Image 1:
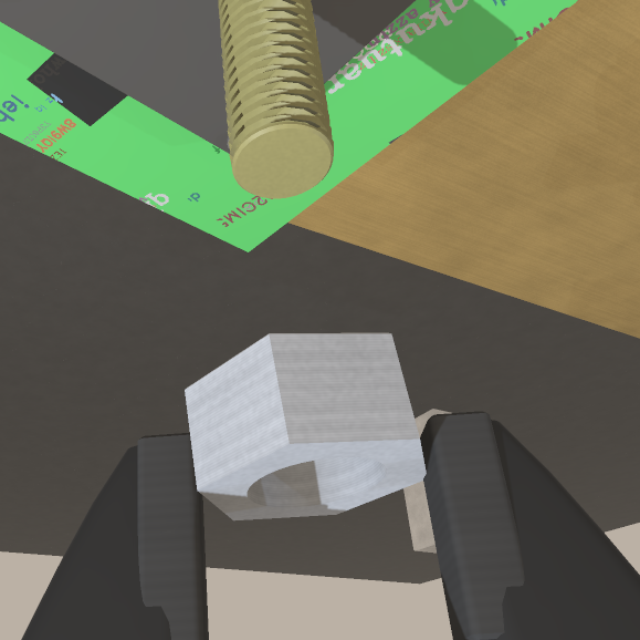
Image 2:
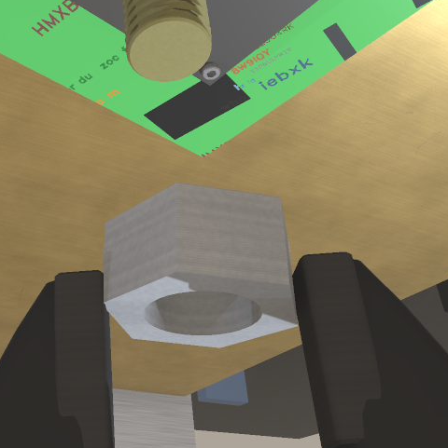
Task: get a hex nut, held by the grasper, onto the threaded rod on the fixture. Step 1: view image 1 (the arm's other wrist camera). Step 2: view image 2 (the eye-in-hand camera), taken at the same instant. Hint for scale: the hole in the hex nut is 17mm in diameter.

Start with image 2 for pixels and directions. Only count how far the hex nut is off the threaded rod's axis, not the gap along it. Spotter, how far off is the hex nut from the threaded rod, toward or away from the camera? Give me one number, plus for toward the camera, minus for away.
-1.1 mm
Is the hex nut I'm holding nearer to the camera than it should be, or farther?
It's farther than it should be.
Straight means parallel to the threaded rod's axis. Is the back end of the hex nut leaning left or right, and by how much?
Left, 4.5°
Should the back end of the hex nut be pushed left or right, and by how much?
Right, 4.5°
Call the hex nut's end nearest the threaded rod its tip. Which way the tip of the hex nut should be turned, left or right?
It should be turned to the left.
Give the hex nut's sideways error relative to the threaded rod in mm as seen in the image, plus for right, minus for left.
+1.5 mm
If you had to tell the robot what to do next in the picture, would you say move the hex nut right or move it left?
I'd say move it left.
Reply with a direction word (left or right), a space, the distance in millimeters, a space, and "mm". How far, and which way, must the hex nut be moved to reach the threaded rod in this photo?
left 1.5 mm
